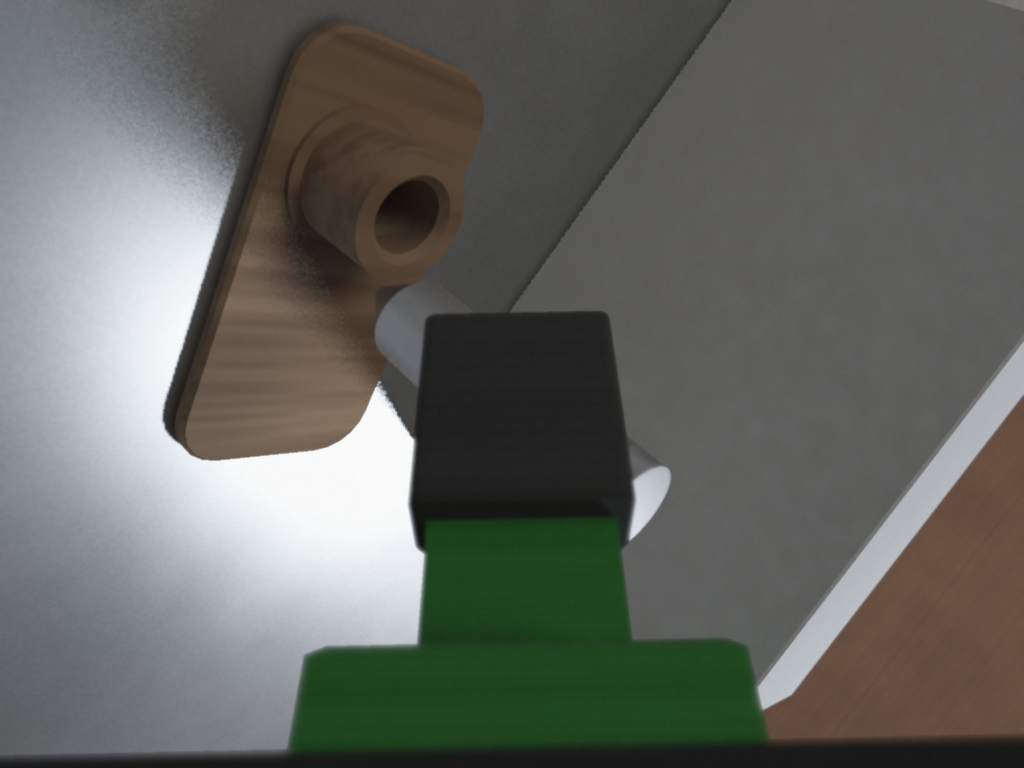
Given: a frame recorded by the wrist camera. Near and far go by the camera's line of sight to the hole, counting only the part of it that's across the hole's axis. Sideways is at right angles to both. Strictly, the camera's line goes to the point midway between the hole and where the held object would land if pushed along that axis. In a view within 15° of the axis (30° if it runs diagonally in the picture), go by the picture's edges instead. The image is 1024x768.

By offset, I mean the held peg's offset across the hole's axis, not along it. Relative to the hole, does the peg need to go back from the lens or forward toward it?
Back from the lens, 7 mm.

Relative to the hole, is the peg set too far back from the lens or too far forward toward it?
Too far forward toward the lens, 7 mm.

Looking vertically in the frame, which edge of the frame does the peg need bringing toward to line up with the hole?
The top edge

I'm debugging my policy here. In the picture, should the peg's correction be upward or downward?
Upward
